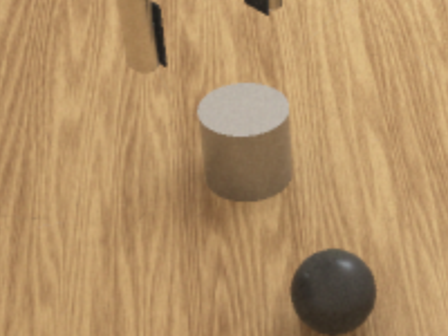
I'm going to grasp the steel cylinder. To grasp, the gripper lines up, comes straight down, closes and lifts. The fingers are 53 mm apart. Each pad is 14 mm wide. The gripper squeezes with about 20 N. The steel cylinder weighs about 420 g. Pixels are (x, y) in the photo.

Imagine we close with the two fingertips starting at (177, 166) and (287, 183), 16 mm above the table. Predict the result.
It slips out as the fingers close.
